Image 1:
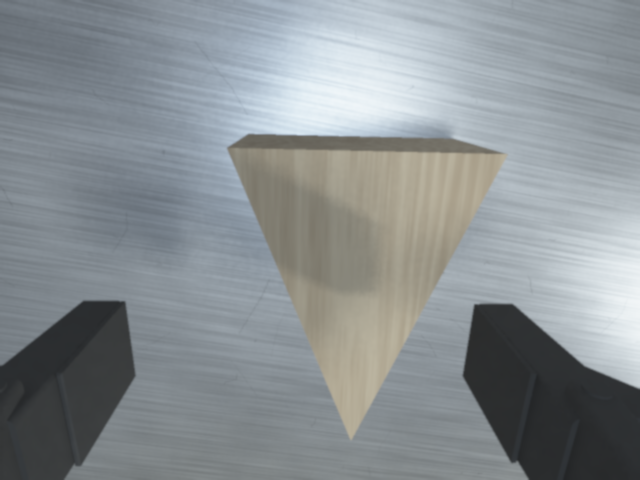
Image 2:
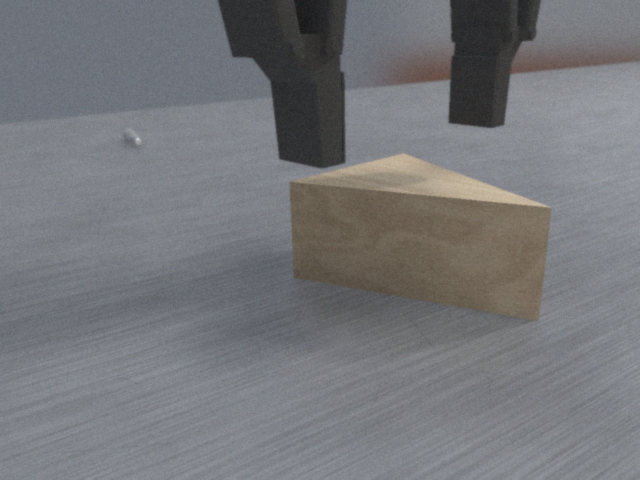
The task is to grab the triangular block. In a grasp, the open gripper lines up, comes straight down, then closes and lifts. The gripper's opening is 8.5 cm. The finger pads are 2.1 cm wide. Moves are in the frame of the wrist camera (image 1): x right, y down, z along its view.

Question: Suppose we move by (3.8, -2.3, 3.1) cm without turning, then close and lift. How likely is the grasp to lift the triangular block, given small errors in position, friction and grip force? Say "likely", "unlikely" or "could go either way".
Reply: unlikely

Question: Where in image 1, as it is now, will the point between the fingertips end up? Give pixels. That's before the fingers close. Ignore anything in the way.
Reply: (423, 248)

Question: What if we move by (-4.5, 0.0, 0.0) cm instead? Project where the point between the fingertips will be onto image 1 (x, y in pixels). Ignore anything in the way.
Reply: (125, 340)

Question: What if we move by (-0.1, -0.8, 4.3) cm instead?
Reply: (303, 289)

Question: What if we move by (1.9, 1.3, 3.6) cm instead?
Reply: (362, 352)

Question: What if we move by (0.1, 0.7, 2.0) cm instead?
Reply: (308, 348)
